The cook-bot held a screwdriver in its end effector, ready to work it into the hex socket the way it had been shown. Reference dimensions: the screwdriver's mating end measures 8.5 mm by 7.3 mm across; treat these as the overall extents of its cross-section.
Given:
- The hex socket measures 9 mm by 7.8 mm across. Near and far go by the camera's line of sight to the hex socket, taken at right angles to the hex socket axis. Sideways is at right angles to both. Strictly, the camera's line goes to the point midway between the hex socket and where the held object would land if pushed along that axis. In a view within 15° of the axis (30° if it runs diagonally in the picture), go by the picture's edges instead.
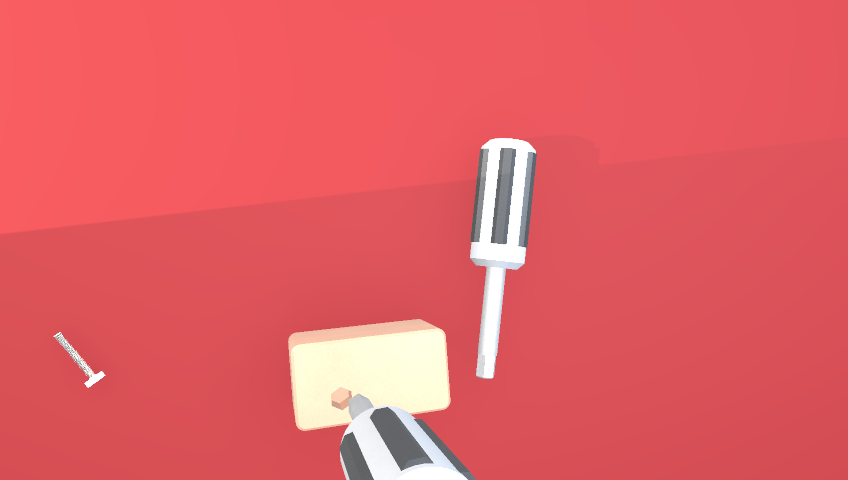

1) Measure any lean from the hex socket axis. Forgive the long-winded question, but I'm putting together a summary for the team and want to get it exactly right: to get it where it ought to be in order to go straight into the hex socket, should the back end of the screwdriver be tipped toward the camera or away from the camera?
Away
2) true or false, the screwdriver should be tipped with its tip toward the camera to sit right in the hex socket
true
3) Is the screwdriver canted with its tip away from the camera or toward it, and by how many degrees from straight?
Tip away from the camera, 1.5°
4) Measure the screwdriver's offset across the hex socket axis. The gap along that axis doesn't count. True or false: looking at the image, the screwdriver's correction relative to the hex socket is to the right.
False
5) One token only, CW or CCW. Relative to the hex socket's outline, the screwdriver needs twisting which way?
CCW
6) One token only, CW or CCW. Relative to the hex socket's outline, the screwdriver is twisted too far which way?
CW
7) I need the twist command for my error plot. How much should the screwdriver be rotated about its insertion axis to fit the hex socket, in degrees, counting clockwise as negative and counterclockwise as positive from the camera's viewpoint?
4.3°
